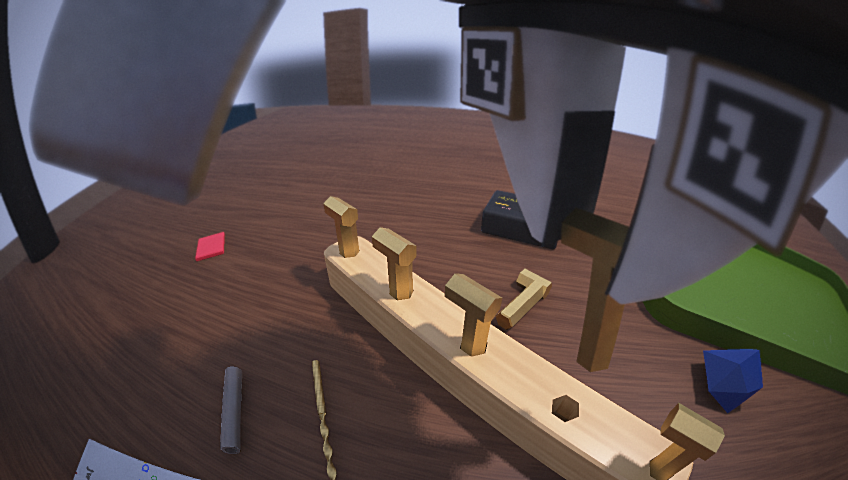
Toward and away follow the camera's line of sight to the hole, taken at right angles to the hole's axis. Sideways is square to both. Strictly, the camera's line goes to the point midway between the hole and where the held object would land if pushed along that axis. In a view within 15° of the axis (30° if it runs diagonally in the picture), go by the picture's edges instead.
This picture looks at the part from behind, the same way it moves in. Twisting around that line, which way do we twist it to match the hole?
Counterclockwise.

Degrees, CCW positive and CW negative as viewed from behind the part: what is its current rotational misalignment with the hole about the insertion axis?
-16°

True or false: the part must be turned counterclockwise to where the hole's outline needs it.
True

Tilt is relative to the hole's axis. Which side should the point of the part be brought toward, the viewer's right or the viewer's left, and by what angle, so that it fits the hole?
The viewer's left, 11°

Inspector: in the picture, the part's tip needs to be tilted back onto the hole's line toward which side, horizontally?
Left

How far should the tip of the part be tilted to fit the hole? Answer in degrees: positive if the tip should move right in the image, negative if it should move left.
-11°

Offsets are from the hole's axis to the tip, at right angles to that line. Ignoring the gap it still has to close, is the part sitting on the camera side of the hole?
Yes

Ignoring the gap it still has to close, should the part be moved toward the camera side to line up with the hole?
No

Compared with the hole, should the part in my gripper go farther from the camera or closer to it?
It should go farther from the camera.
